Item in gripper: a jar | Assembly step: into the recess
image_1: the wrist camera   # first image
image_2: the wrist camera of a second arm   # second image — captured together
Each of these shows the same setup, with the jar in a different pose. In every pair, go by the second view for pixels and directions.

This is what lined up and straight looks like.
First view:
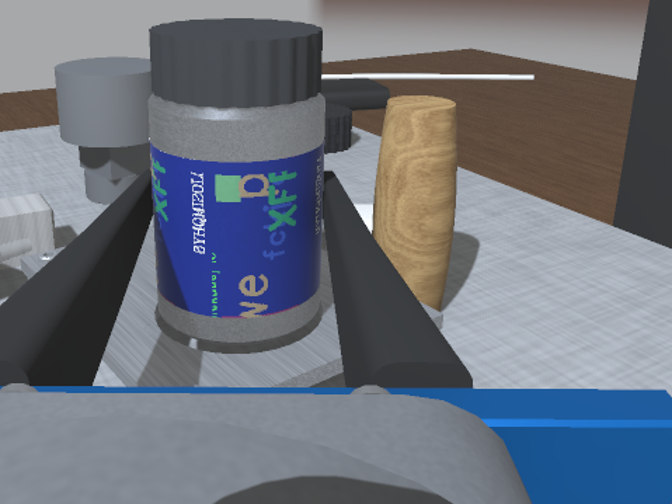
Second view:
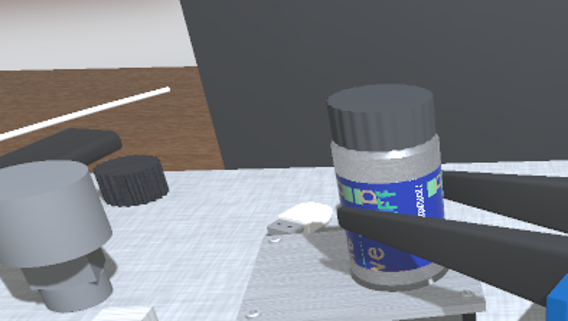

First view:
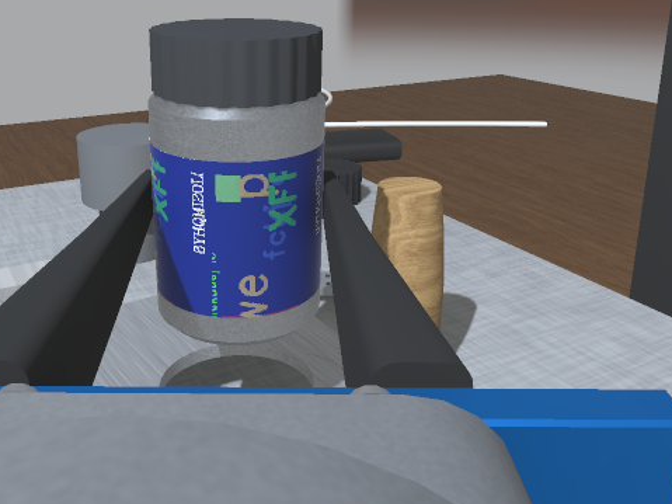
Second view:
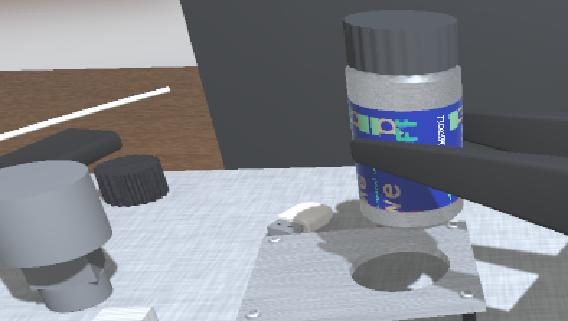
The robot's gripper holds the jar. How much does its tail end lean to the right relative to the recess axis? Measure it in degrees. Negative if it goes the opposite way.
+2

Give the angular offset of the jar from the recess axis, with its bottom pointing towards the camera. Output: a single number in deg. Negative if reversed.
0

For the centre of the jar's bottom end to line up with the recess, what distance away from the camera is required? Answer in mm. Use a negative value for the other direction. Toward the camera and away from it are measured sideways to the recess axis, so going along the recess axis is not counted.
+3

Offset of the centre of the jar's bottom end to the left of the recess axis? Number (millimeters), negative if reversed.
-7

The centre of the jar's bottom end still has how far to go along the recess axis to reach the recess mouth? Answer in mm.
23 mm
